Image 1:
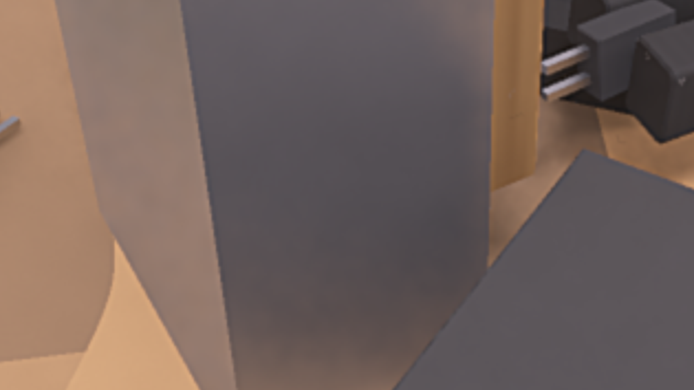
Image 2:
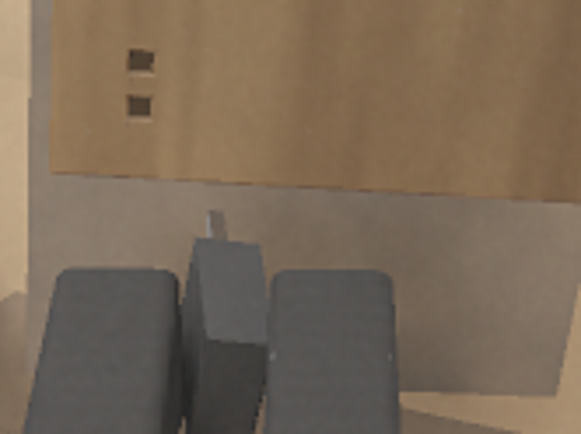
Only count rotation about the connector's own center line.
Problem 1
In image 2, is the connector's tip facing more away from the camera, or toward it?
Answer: away
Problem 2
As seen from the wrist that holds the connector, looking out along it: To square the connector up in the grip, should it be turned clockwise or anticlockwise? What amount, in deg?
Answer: anticlockwise, 12 degrees
